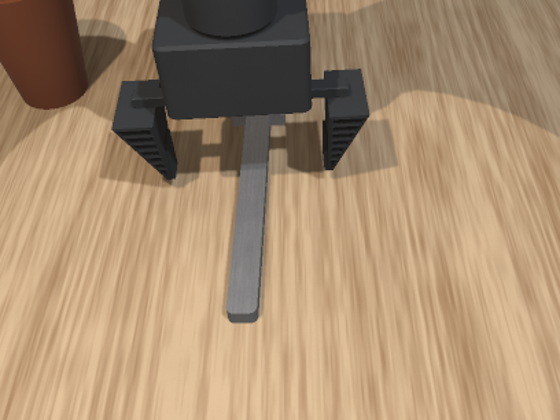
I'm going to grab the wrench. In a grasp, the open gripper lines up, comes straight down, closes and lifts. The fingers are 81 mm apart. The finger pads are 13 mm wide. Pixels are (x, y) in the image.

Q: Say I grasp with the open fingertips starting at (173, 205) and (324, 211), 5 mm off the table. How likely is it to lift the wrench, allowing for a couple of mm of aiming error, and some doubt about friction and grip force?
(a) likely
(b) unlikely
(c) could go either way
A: a
